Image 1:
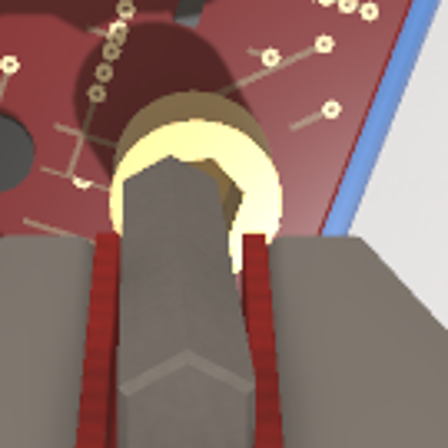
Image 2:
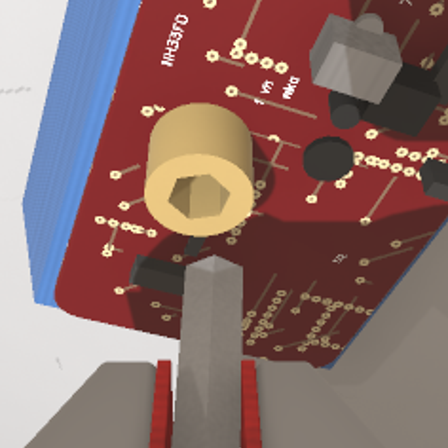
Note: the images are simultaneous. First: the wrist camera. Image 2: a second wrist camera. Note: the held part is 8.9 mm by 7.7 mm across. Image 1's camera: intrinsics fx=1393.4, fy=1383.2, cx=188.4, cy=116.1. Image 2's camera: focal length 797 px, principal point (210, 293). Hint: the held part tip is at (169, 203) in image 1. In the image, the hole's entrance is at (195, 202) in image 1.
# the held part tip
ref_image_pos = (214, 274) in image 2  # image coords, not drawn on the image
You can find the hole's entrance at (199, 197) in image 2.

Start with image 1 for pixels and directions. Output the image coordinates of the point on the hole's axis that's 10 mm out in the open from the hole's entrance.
(198, 238)
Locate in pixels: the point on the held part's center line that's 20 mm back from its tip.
(177, 294)
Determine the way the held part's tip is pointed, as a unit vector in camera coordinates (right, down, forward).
[-0.04, -0.25, 0.97]
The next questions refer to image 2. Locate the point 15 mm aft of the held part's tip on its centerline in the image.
(210, 362)
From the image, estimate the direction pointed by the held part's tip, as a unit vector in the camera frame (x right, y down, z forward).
[0.04, -0.75, 0.67]
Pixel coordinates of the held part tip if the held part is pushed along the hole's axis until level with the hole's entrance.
(215, 216)
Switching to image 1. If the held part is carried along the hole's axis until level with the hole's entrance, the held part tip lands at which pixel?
(169, 164)
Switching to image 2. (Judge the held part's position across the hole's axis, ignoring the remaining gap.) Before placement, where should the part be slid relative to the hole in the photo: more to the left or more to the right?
It should be slid more to the left.
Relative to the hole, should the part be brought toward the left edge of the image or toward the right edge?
It should be brought toward the left edge.
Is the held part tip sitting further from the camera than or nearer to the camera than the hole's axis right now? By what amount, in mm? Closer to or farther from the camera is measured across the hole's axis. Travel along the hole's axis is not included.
3.7 mm further
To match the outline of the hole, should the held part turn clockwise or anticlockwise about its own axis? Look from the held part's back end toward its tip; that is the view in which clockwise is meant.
Clockwise
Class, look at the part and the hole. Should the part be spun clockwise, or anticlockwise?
clockwise
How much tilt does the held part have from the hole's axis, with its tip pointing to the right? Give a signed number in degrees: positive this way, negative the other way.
1
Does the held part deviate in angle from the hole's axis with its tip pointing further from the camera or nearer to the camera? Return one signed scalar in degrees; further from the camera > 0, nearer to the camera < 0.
0
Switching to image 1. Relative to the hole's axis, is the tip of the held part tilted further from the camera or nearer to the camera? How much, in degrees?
1 deg nearer
